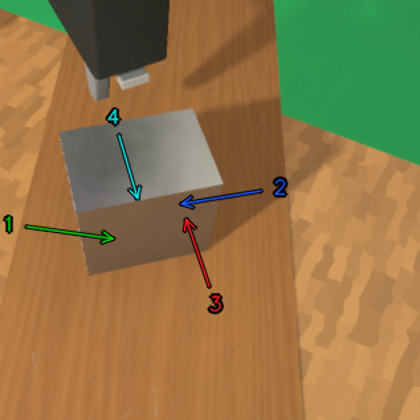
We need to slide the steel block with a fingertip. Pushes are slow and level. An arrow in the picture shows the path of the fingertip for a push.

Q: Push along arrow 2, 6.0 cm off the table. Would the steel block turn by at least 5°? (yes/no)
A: yes
